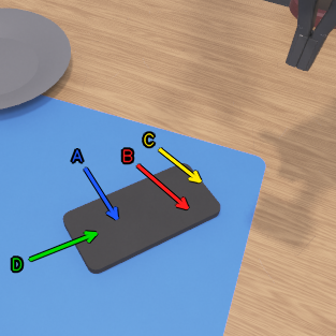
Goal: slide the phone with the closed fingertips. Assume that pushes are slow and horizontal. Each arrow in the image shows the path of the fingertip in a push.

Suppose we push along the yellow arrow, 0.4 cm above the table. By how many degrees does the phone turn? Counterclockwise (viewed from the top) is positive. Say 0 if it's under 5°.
-21
